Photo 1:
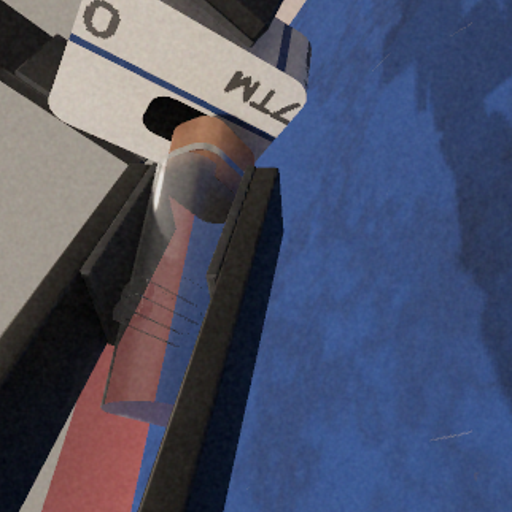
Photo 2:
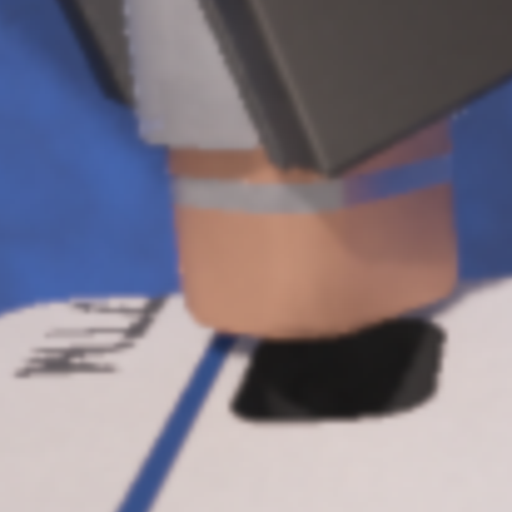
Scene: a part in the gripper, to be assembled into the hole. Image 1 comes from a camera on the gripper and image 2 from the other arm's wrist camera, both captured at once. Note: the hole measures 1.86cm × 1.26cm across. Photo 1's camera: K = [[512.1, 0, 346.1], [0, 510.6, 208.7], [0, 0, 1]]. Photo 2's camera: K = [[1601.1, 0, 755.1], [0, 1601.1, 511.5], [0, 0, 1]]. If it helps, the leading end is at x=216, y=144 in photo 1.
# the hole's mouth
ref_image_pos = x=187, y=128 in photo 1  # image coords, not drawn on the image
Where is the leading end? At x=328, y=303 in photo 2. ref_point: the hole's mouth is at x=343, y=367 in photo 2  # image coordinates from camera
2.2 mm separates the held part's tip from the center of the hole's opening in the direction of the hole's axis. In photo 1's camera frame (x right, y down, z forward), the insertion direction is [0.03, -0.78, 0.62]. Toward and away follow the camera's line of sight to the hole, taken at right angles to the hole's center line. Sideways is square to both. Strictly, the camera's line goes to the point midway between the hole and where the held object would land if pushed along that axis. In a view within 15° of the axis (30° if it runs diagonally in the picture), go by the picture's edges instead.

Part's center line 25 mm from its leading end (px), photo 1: x=200, y=242
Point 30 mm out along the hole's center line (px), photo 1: x=152, y=239
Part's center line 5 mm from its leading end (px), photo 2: x=322, y=228
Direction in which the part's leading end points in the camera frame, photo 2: [-0.01, 0.94, 0.35]
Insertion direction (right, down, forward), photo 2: [0.02, 0.90, 0.44]
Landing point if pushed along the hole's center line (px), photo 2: x=332, y=334
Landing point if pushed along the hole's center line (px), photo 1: x=217, y=137
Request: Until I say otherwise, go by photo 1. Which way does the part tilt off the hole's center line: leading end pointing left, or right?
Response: Left
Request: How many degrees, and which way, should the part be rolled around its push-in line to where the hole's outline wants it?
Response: 29° counterclockwise.
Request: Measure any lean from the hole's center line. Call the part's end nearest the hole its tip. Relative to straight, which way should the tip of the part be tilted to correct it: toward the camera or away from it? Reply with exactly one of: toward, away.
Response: away
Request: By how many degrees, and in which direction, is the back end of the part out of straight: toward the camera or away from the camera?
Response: 3°, away from the camera
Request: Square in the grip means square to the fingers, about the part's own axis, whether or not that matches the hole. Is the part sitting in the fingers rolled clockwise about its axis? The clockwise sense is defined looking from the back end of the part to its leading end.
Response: No
